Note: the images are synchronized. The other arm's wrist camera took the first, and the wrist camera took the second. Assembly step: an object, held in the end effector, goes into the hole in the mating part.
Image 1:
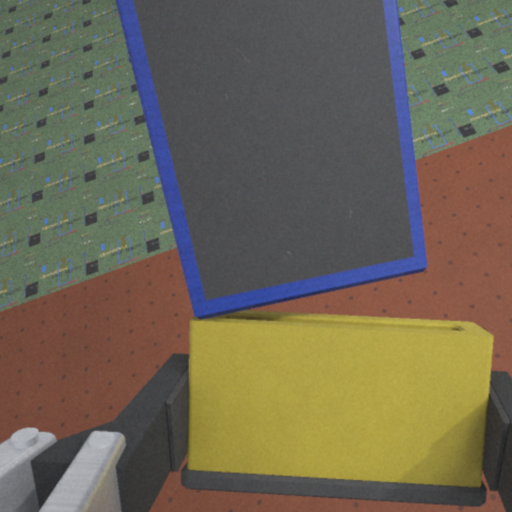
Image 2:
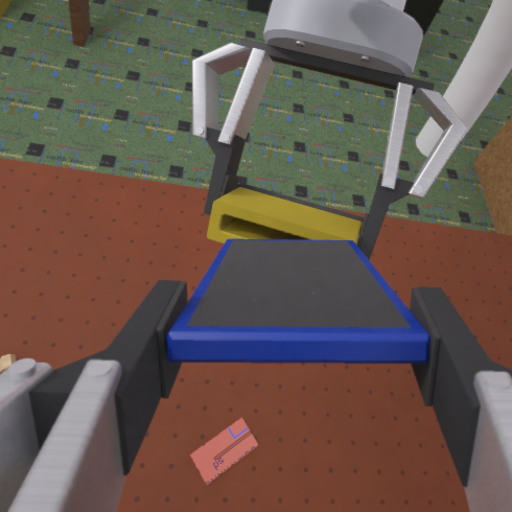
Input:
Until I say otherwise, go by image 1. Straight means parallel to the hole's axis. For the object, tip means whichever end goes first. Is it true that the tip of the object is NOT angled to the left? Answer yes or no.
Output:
yes
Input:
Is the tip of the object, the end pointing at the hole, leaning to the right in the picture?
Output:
Yes
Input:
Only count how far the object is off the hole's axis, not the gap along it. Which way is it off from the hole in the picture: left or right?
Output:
Left
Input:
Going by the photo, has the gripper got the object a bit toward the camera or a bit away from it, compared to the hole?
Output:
A bit toward the camera, 1 mm.
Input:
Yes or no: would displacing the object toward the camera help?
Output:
No
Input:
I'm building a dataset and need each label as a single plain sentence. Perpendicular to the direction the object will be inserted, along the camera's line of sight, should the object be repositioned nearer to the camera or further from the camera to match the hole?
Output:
It should be repositioned further from the camera.
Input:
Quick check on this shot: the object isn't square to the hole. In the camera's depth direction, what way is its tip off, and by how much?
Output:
Away from the camera, 9°
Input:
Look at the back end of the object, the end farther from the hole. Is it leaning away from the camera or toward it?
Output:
Toward it
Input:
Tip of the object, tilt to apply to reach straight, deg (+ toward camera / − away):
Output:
9°
